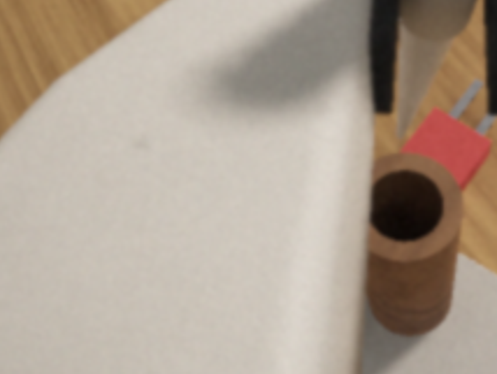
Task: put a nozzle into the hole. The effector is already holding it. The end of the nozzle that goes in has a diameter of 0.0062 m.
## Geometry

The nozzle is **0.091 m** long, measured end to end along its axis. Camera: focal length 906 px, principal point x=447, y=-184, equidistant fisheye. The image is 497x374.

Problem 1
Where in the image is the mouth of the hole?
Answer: x=404, y=205

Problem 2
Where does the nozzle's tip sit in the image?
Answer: x=400, y=135

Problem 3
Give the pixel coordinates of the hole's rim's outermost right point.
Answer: x=444, y=203

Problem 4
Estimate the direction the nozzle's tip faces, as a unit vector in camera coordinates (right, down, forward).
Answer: [-0.11, 0.56, 0.82]

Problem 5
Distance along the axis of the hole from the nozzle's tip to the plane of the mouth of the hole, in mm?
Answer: 17.8 mm

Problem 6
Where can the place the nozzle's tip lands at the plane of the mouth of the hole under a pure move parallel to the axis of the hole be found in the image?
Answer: x=402, y=176

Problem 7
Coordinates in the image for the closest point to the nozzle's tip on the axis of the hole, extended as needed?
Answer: x=402, y=167

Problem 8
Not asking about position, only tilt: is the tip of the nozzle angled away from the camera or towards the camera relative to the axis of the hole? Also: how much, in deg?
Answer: away, 10 deg

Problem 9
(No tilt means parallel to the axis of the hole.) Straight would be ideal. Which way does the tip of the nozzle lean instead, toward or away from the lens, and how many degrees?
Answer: Away from the lens, 10°

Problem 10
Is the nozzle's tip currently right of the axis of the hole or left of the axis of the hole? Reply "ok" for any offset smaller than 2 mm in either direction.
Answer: ok

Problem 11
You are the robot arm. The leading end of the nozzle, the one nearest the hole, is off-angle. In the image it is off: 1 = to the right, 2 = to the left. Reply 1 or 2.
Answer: 2

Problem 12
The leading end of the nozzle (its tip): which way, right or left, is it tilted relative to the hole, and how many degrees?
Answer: Left, 4°

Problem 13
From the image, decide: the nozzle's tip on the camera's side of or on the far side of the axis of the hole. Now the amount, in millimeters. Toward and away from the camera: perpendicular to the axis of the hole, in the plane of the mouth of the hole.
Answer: far side, 5.2 mm

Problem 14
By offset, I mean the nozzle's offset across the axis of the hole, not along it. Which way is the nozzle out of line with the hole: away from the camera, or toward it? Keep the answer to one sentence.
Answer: It is out of line away from the camera.
